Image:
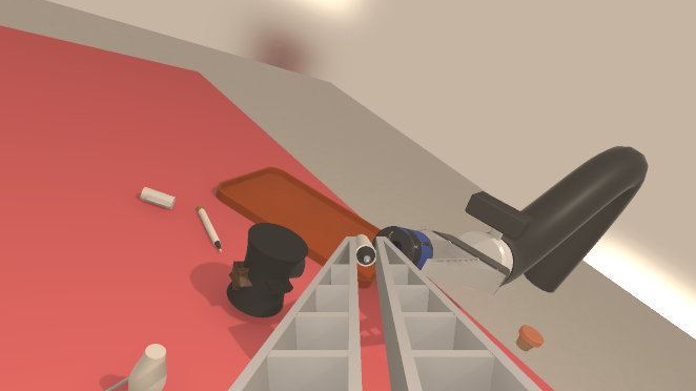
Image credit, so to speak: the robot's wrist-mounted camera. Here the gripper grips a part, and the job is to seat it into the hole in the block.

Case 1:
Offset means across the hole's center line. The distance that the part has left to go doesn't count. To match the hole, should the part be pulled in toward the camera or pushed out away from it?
Pushed out
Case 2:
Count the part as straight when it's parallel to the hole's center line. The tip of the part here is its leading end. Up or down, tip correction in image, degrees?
Down 4°
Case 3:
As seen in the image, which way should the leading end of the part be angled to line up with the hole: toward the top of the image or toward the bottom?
bottom
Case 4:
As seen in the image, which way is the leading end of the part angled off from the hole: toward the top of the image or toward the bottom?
top
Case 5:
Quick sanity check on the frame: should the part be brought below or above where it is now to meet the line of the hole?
Below
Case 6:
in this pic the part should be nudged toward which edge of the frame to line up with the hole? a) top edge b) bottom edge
b
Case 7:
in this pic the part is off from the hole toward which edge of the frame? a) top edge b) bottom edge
a
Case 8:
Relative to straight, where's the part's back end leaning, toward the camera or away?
It's leaning toward the camera.
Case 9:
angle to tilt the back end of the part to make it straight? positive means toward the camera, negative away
-32°
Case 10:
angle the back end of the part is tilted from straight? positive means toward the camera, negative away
+32°
